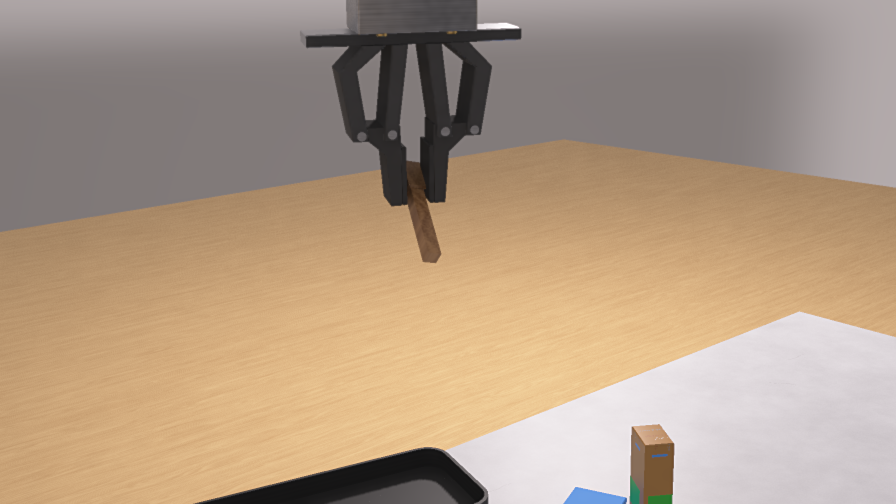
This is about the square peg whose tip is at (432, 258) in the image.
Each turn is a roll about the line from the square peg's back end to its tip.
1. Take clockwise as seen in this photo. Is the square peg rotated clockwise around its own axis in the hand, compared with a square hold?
yes

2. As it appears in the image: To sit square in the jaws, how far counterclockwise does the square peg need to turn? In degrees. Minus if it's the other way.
16
